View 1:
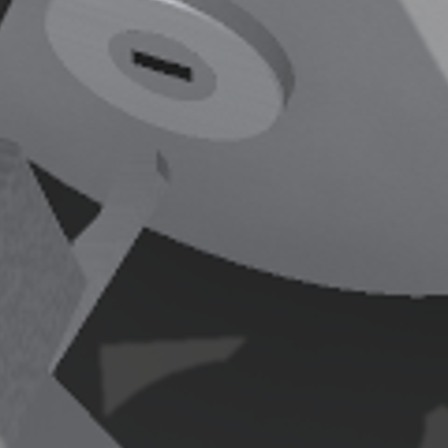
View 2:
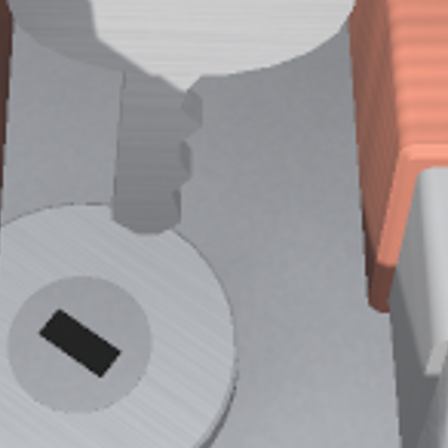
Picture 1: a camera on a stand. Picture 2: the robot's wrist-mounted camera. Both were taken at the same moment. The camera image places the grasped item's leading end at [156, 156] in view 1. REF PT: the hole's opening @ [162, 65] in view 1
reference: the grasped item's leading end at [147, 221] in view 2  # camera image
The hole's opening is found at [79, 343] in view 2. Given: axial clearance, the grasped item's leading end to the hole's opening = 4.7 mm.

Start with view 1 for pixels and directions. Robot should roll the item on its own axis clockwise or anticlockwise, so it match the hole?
clockwise

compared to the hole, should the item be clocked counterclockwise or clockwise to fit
clockwise

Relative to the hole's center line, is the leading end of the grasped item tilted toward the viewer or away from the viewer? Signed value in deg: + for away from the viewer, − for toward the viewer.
0.6

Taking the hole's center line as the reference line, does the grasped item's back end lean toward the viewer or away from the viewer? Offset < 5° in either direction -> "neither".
neither

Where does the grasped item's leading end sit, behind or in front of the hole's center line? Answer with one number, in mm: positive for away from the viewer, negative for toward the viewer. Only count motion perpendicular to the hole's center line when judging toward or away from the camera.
10.1

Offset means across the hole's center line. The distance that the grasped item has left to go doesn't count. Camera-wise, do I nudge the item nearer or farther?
nearer

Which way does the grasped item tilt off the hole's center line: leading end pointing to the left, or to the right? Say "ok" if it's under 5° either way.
Right

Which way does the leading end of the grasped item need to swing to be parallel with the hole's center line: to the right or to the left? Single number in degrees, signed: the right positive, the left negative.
-6.8

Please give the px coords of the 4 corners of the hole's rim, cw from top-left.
[131, 49], [191, 68], [193, 82], [132, 63]

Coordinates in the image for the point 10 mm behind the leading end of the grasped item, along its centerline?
[110, 228]

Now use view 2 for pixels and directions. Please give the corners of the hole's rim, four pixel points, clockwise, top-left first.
[58, 308], [122, 352], [101, 378], [37, 334]

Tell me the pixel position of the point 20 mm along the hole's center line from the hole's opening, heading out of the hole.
[66, 235]

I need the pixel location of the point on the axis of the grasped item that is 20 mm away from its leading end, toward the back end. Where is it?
[161, 123]

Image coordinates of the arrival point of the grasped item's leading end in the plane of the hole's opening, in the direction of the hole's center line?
[148, 246]

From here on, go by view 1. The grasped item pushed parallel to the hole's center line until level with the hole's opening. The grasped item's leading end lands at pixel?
[173, 120]
